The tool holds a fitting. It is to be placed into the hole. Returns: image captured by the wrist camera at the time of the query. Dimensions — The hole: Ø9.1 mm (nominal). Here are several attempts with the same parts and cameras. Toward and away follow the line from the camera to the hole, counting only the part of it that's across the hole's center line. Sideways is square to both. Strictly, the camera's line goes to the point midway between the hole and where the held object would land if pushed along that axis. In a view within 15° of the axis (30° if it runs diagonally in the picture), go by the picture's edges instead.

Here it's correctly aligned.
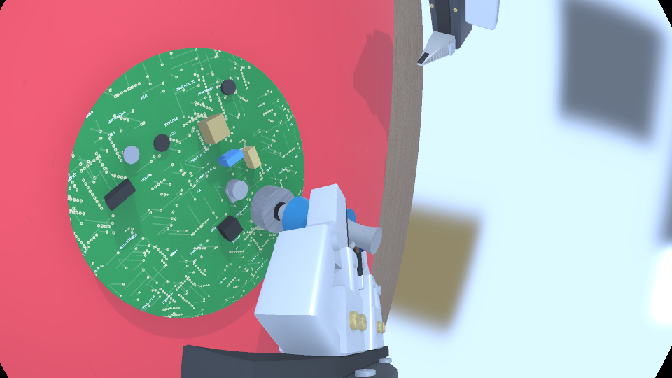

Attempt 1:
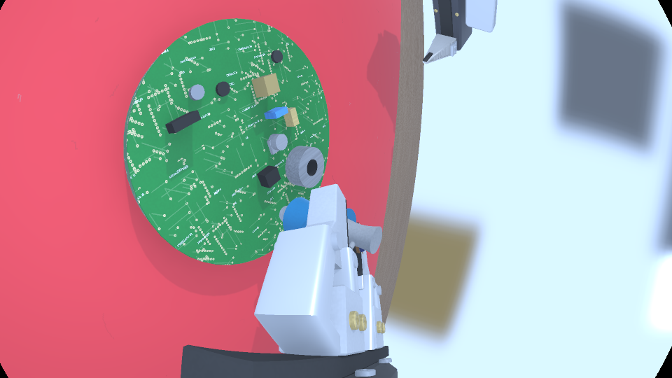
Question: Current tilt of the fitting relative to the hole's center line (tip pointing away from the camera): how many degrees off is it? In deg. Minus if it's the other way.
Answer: 2
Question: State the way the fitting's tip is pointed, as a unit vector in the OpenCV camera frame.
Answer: [-0.82, -0.15, 0.55]

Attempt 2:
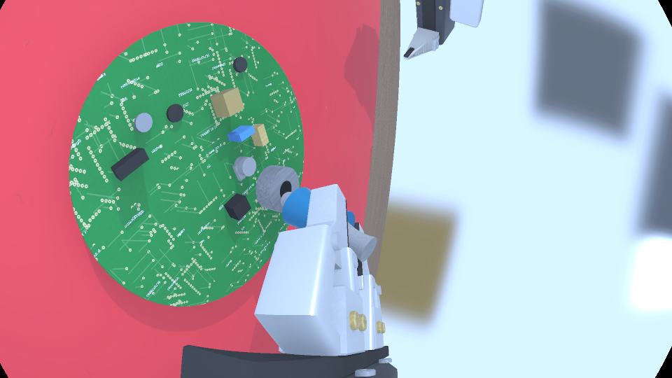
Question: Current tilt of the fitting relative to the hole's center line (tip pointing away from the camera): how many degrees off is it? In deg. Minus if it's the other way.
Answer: 7
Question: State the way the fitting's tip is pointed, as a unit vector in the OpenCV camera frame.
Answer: [-0.75, -0.37, 0.55]

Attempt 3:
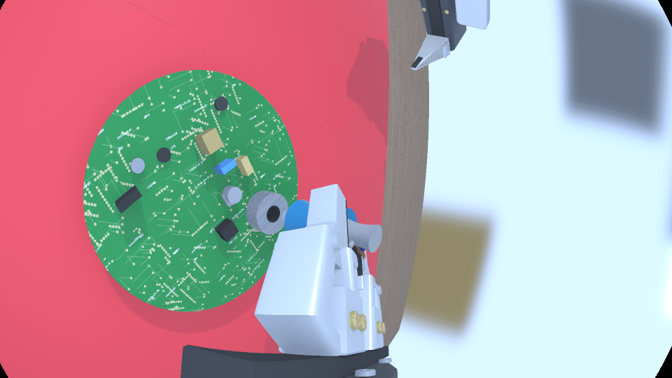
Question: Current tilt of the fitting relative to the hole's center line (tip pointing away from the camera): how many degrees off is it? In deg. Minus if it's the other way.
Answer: 3
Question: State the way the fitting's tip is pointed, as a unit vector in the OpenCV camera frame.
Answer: [-0.79, -0.09, 0.61]

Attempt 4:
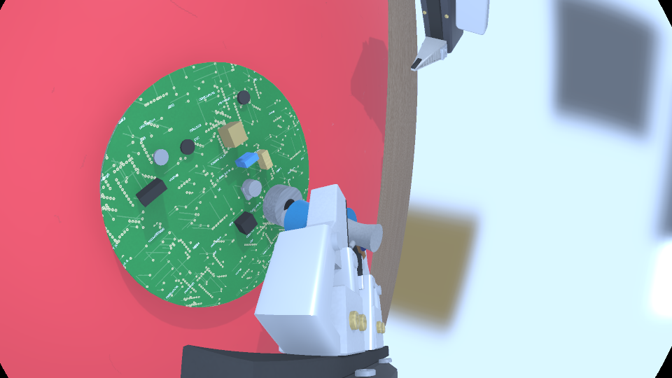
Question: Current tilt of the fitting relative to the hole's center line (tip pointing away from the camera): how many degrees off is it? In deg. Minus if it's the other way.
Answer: 5
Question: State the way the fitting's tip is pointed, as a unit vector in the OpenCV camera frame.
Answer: [-0.81, -0.09, 0.58]

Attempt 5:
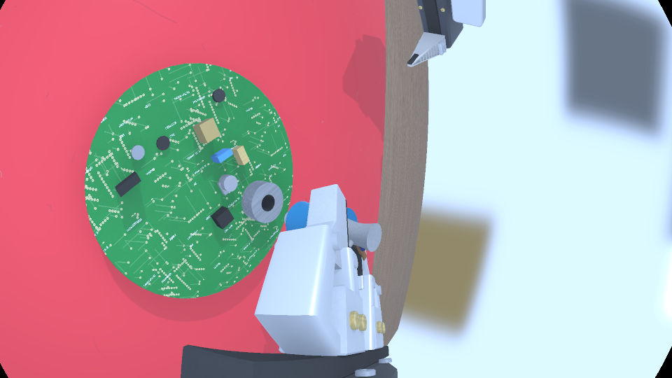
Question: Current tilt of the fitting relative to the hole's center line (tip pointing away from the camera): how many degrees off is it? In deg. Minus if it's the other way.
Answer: 7
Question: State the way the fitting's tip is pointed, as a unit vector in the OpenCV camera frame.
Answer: [-0.76, -0.06, 0.65]

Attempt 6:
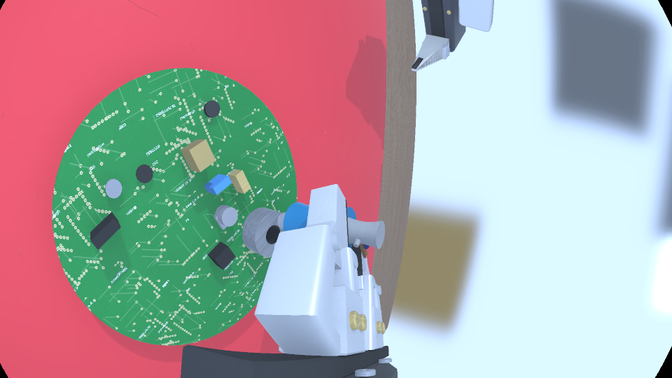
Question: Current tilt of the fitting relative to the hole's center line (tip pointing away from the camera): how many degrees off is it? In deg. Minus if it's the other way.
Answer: 0
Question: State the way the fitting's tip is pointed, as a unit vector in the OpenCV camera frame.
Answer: [-0.87, -0.04, 0.49]

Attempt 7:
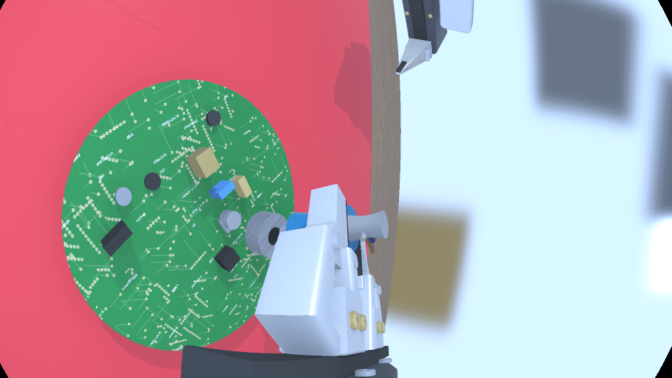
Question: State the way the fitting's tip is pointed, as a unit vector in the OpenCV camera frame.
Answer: [-0.88, 0.17, 0.44]
